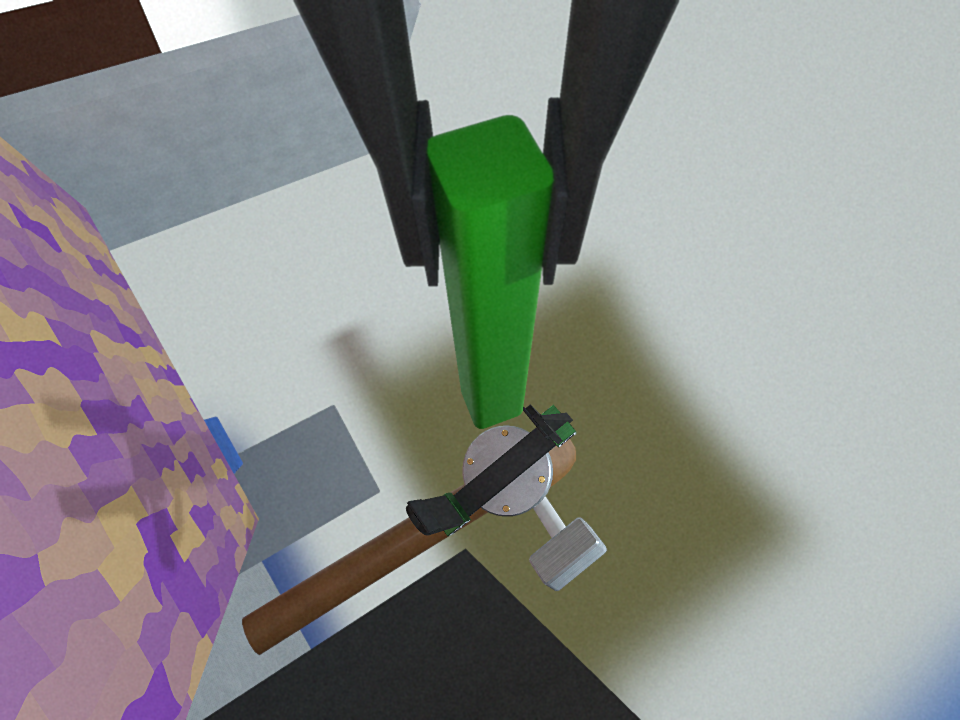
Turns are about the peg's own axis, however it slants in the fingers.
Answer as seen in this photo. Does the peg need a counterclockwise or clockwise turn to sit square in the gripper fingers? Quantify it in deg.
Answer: clockwise, 20.8°

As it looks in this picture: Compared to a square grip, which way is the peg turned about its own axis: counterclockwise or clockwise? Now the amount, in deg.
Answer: counterclockwise, 20.8°
